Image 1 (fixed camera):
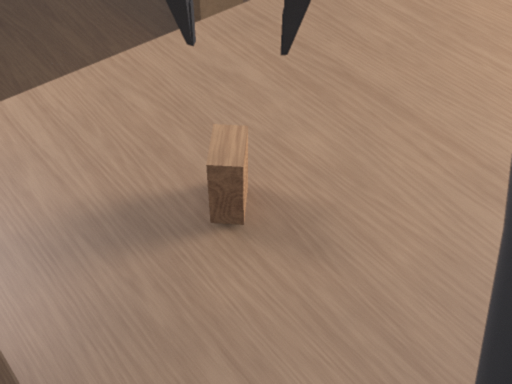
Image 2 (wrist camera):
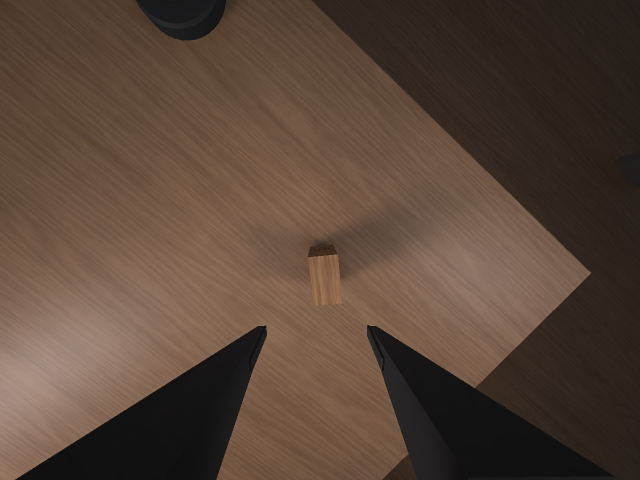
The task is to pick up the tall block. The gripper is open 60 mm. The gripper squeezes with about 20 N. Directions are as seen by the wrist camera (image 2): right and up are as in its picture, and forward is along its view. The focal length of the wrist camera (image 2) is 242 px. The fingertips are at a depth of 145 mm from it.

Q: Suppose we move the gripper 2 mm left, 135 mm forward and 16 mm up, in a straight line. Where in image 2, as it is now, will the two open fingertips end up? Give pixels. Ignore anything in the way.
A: (291, 273) and (343, 273)

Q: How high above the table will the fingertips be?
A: 17 mm

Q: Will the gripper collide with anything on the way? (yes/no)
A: no

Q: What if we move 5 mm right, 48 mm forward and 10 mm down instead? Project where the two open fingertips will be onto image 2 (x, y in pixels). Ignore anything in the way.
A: (286, 320) and (361, 320)

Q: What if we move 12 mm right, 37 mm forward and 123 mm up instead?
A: (293, 148) and (373, 148)
